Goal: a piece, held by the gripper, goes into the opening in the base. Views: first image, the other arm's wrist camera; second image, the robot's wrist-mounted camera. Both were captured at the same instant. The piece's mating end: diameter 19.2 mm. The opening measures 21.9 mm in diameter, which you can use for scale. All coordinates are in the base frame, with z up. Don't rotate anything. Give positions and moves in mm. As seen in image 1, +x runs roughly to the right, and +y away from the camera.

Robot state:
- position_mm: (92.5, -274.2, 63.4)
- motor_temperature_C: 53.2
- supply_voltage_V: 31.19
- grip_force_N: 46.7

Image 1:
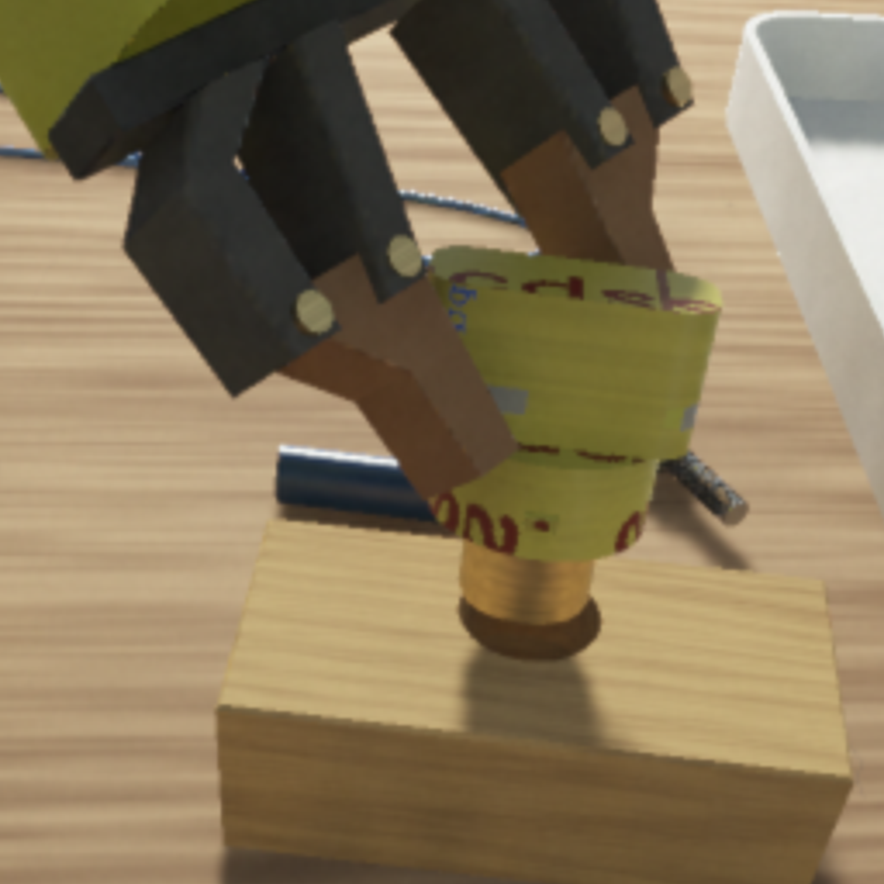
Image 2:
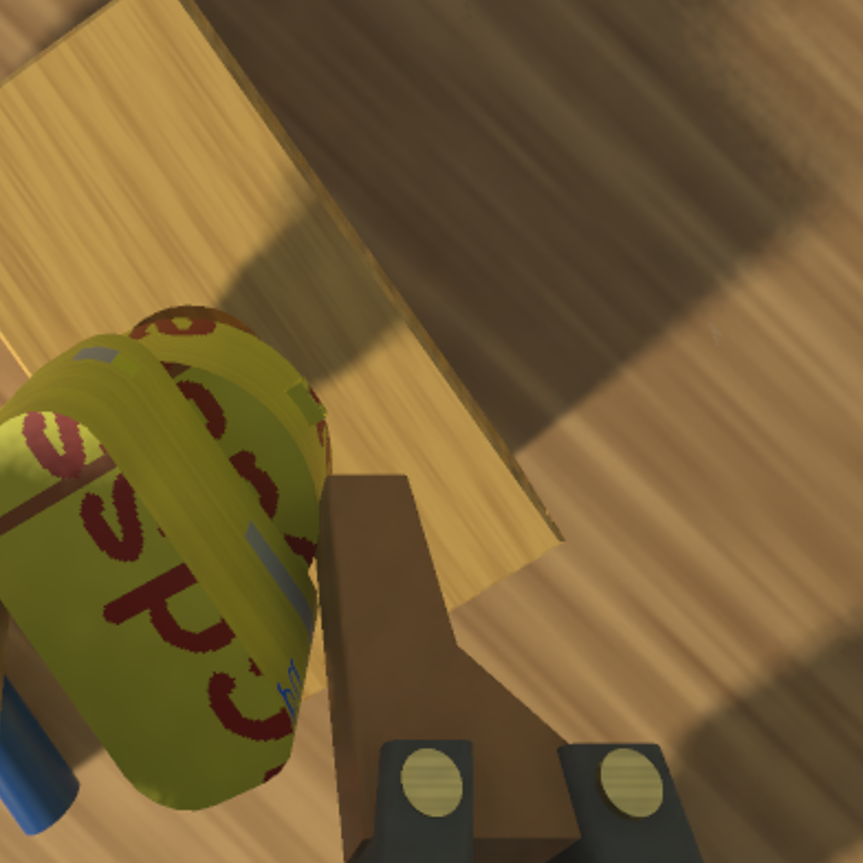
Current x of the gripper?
92.5 mm
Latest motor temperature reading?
53.2 C
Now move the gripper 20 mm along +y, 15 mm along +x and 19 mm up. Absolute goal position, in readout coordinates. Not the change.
(107.5, -254.2, 82.4)
